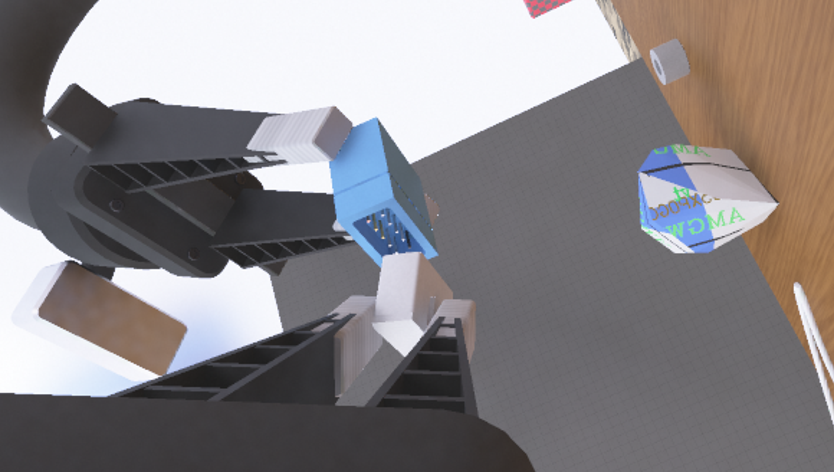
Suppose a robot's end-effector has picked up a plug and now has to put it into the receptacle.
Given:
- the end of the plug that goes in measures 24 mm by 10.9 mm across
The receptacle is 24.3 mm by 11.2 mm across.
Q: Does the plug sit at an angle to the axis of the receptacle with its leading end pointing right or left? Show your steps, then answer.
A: Leading end at (419,274)
10 mm back along its center line: (415,308)
If it were straight, that would be at (426,305)
The difference has a component of 11.3 px left
At about 3.87 px/mm, that's 11.3 / 3.87 = 2.9 mm
Its back end leans asin(2.9 / 10) = 17° that way, so its leading end points right
Answer: Right
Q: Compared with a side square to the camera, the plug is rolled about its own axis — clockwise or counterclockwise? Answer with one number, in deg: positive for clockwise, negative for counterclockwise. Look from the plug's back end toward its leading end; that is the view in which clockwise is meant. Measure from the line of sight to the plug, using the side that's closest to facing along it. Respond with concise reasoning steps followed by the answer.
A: Across its leading end, its midline runs from (401,276) to (438,272)
Square to the camera, that would run from (399,272) to (440,277)
So it's rolled about 26° counterclockwise
Answer: -26
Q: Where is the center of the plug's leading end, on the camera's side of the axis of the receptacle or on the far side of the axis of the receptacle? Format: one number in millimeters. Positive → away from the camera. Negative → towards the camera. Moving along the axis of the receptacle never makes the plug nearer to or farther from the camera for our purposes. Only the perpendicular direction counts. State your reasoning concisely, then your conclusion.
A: Leading end at (419,274), receptacle at (390,239)
Gap along the axis ≈ 12.8 mm
Pushed straight in, it lands at (411,238)
Its miss has a component of 3.4 px away from the camera
Scale that way ≈ 2.28 px/mm
Offset = 3.4 / 2.28 = 1.5 mm
Answer: 1.5
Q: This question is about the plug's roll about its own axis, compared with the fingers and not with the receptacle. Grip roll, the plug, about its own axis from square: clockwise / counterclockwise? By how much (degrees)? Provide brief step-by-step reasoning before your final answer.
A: Across its leading end, its midline runs from (401,276) to (438,272)
Square in the fingers, that would run from (399,274) to (440,275)
So it's rolled about 16° counterclockwise
Answer: Counterclockwise, 16°
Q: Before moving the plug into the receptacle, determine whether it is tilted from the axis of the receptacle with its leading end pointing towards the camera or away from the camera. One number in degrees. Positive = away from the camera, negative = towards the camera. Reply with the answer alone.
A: -7
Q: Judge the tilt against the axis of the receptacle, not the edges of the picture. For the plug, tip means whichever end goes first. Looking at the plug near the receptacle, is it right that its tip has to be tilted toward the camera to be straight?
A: No
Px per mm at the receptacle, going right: 3.7
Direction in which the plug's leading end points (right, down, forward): [0.03, -0.87, 0.49]
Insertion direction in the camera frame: [-0.26, -0.78, 0.56]
